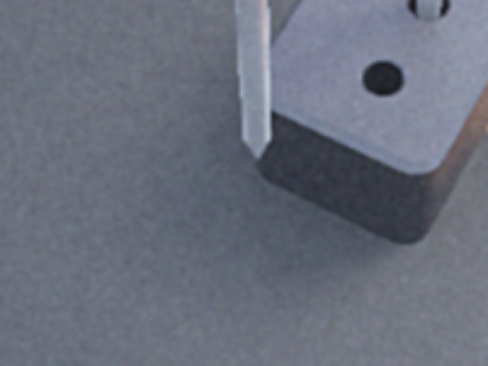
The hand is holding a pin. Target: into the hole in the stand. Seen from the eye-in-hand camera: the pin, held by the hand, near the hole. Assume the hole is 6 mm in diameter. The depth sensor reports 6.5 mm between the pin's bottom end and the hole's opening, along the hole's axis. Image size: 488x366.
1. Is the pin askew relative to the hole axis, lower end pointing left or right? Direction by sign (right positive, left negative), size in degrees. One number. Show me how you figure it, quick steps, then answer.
Lower end at (257, 156)
20 mm back along its center line: (253, 63)
If it were straight, that would be at (247, 71)
The difference has a component of 6.1 px right
At about 8.86 px/mm, that's 6.1 / 8.86 = 0.7 mm
Its back end leans asin(0.7 / 20) = 2° that way, so its lower end points left
Answer: -2
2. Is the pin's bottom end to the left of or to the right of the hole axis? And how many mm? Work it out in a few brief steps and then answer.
Lower end at (257, 156), hole at (383, 76)
Gap along the axis ≈ 6.5 mm
Pushed straight in, it lands at (260, 179)
Its miss has a component of 123.7 px left
Scale that way ≈ 7.33 px/mm
Offset = 123.7 / 7.33 = 16.9 mm
Answer: 16.9 mm left
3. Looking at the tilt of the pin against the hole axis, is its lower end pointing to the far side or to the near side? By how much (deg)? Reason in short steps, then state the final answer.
Lower end at (257, 156)
20 mm back along its center line: (253, 63)
If it were straight, that would be at (247, 71)
The difference has a component of 9.1 px to the far side
At about 7.55 px/mm, that's 9.1 / 7.55 = 1.2 mm
Its back end leans asin(1.2 / 20) = 3° that way, so its lower end points to the near side
Answer: 3 deg to the near side
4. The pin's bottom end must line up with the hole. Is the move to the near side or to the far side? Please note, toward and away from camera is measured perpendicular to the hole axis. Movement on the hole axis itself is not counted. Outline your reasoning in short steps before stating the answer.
Lower end at (257, 156), hole at (383, 76)
Gap along the axis ≈ 6.5 mm
Pushed straight in, it lands at (260, 179)
Its miss has a component of 101.8 px to the near side
Scale that way ≈ 6.39 px/mm
Offset = 101.8 / 6.39 = 15.9 mm
Answer: far side
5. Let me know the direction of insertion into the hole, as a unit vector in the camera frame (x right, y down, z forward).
[0.00, 0.39, 0.92]
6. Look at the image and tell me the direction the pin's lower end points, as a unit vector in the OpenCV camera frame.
[-0.04, 0.45, 0.89]
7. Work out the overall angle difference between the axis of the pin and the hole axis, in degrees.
4
